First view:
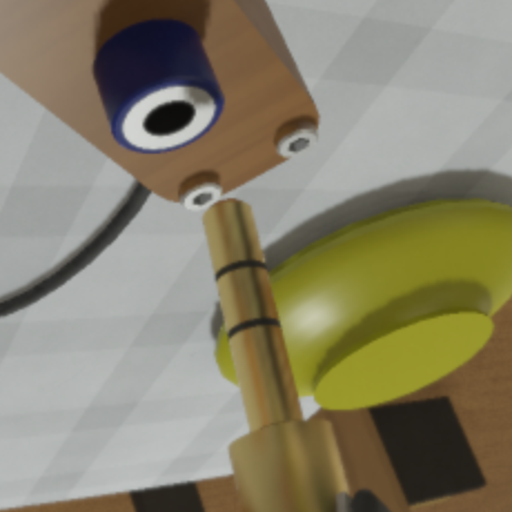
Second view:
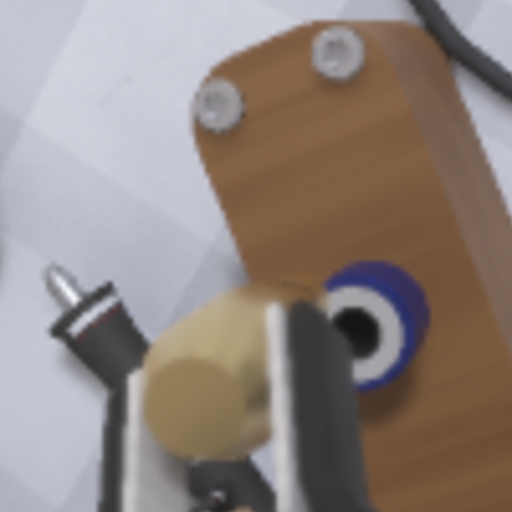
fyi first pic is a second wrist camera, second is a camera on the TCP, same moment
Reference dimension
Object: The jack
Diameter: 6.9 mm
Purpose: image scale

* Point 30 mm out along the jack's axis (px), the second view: [285, 401]
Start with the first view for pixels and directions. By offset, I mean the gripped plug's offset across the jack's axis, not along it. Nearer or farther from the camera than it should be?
farther
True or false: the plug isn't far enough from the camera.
False
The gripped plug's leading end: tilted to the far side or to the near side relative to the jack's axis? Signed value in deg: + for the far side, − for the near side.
-2
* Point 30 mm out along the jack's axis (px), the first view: [246, 326]
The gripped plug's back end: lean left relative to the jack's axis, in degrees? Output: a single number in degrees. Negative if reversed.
7
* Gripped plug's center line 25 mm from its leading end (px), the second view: [263, 340]
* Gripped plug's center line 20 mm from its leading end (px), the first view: [260, 356]
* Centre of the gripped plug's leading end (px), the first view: [225, 207]
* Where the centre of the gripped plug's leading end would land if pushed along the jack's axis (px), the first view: [199, 139]
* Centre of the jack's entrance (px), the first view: [169, 118]
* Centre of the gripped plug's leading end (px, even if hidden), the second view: [303, 300]
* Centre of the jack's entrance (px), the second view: [354, 334]
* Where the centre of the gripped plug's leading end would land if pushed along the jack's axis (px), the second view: [327, 282]
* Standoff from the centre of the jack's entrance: 11 mm
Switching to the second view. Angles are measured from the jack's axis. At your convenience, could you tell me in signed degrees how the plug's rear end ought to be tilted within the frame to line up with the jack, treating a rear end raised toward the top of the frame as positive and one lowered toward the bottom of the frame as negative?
-3°
